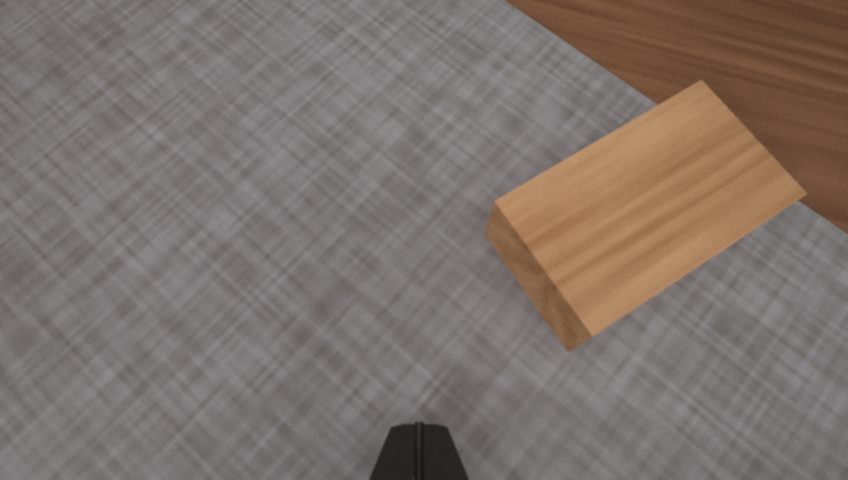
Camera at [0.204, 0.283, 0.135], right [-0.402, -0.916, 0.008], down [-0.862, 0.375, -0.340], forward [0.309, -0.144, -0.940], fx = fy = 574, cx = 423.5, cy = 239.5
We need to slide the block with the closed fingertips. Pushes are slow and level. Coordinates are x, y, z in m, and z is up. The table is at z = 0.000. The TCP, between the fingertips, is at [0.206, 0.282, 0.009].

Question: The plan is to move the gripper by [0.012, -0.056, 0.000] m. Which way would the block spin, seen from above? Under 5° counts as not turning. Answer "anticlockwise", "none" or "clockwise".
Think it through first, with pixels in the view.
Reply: The push goes from [419, 434] to [620, 281].
In the view, it goes mostly right.
The center of mass is at [635, 215].
The push's line passes below the center of mass.
Pushing right, below the center of mass, turns it counterclockwise.
Answer: anticlockwise

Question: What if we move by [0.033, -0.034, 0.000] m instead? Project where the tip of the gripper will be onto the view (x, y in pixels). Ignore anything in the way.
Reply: [495, 239]
